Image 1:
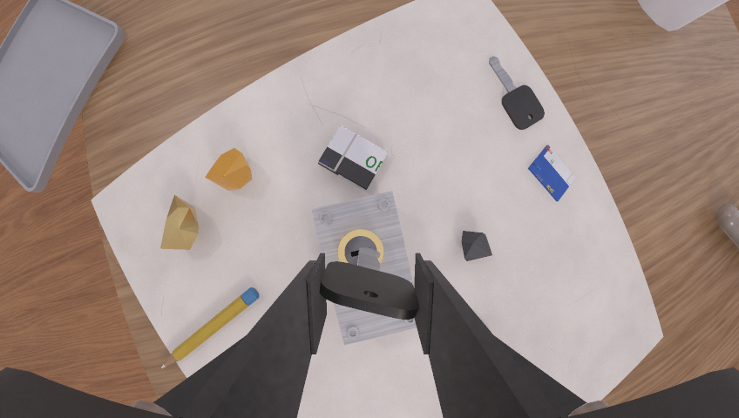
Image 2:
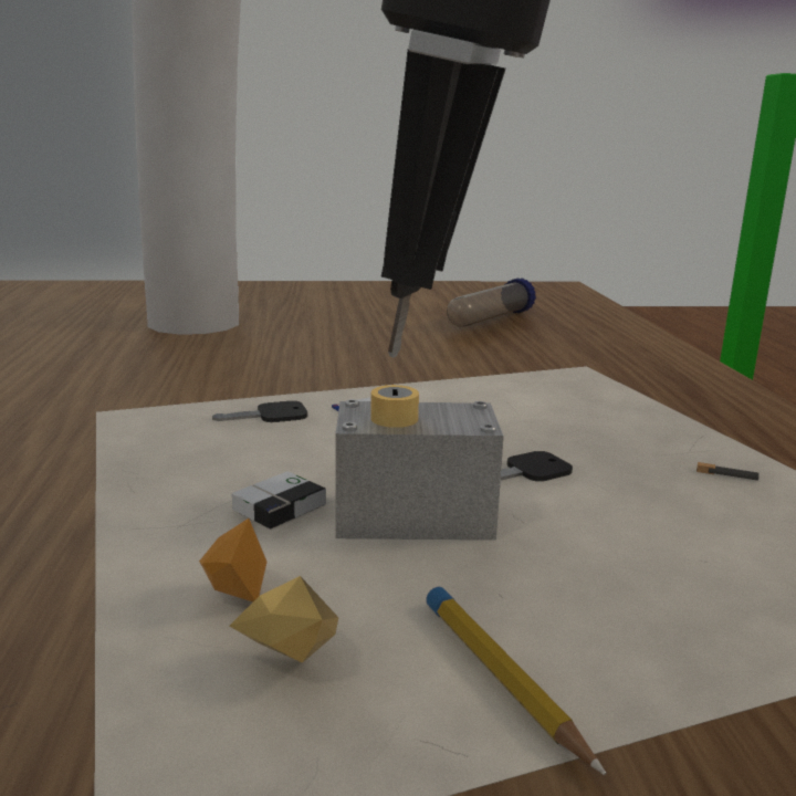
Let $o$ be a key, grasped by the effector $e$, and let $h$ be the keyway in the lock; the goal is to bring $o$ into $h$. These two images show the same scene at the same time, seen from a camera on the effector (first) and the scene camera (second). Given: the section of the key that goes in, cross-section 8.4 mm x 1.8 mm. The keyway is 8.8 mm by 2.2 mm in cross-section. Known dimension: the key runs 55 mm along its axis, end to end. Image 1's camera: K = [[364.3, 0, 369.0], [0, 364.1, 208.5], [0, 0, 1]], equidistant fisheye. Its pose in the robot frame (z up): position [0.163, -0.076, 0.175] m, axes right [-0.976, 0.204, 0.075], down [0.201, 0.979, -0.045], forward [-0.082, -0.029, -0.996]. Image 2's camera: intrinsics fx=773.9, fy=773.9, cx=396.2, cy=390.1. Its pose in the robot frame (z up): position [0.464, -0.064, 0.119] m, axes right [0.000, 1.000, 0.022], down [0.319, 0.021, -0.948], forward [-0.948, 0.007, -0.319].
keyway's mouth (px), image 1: (360, 252)
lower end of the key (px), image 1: (369, 250)
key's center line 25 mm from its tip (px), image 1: (369, 270)
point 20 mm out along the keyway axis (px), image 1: (363, 256)
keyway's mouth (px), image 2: (395, 392)
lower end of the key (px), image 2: (393, 356)
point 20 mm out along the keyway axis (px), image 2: (396, 346)
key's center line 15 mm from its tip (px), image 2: (400, 323)
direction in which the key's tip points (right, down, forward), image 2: [-0.20, 0.89, 0.42]
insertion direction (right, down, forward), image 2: [-0.02, 0.95, 0.32]
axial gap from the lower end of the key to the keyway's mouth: 14.8 mm
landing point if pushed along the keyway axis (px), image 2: (392, 390)
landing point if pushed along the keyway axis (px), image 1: (367, 248)
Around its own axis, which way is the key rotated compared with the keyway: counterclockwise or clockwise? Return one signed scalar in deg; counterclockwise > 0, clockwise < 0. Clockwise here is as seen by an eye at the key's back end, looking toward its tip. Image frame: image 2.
-28
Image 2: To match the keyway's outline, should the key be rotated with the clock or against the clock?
against
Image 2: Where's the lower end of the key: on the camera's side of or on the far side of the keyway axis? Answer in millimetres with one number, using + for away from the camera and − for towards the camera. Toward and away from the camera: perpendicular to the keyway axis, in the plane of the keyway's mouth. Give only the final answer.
+3.1
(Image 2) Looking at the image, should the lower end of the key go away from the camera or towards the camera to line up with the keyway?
towards
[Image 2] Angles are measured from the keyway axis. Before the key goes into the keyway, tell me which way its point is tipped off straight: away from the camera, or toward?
Away
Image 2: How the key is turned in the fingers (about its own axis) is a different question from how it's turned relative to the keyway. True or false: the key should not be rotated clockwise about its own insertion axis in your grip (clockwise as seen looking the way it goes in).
True
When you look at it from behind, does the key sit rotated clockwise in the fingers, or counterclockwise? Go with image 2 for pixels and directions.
clockwise
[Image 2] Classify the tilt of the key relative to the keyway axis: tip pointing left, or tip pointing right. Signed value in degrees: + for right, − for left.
-10
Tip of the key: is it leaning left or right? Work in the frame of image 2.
Left.
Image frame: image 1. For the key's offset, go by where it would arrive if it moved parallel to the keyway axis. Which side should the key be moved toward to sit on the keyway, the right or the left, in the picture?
left
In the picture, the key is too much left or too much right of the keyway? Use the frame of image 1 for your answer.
Too much right
